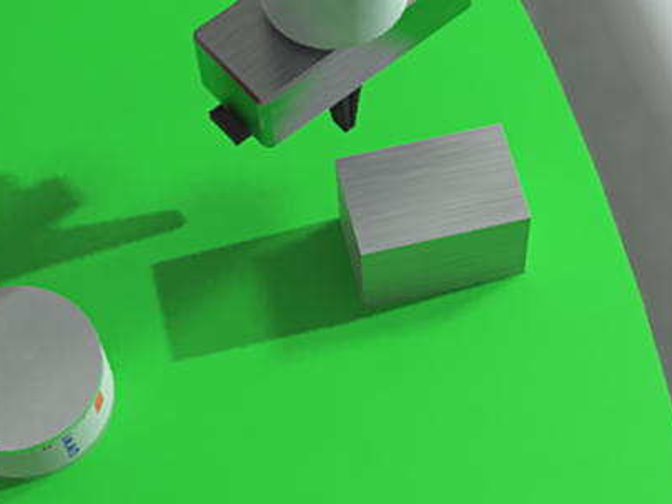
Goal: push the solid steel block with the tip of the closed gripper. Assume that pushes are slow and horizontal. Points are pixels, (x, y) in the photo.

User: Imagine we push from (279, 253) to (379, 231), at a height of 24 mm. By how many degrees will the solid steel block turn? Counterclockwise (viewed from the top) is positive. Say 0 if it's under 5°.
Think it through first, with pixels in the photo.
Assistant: In the photo, it goes mostly right.
The center of mass is at (431, 217).
The push's line passes through the center of mass.
Pushing right, through the center of mass, slides it with almost no turn.
Answer: 0
